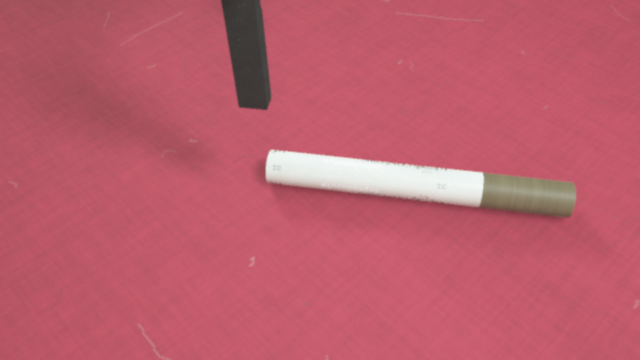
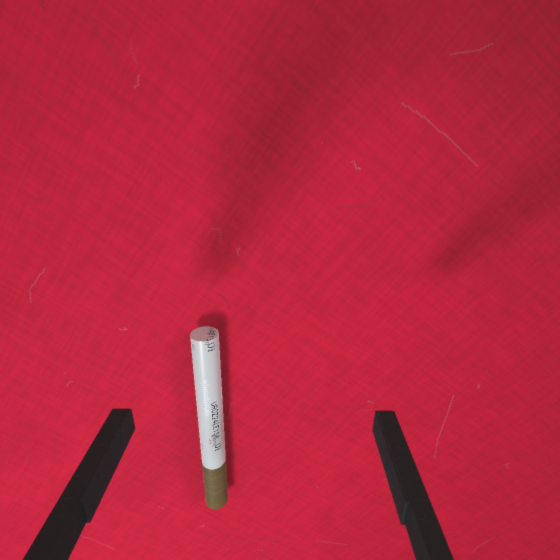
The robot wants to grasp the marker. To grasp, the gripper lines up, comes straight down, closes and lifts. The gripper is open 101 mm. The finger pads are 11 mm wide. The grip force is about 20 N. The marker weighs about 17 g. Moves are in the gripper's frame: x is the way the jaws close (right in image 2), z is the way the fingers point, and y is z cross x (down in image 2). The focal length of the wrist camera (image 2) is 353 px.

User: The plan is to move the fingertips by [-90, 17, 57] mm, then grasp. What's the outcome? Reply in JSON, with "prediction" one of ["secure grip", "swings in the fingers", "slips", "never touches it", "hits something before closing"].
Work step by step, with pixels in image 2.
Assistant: Open fingertips: [22, 365] and [194, 366]
Their height above the table: 10 mm
Way in: a finger hits the marker at [204, 379].
Answer: {"prediction": "hits something before closing"}

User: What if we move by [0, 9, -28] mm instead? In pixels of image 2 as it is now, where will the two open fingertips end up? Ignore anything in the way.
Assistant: [107, 497] and [390, 499]

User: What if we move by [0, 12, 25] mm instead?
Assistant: [156, 399] and [358, 400]

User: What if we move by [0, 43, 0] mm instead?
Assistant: [148, 488] and [362, 490]

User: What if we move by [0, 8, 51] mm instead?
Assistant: [170, 359] and [349, 361]

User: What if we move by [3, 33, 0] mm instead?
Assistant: [152, 472] and [372, 474]

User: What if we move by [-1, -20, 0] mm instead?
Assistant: [123, 380] and [376, 382]
